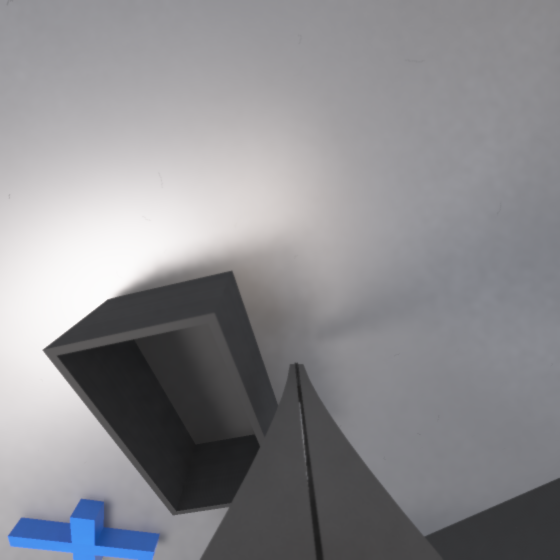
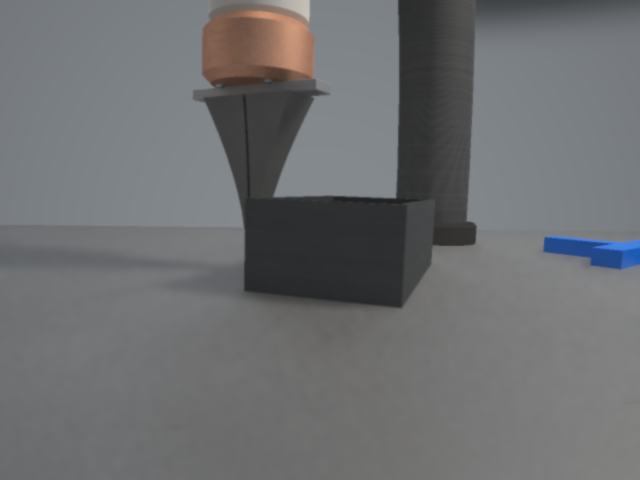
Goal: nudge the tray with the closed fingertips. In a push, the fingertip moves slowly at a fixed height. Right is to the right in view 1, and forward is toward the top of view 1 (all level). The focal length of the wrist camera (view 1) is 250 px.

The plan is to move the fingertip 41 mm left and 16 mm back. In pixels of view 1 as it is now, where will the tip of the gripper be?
(225, 392)

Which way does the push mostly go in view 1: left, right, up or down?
left

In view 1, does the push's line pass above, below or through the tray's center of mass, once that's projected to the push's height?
Through it

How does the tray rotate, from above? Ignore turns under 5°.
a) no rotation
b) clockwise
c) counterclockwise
a
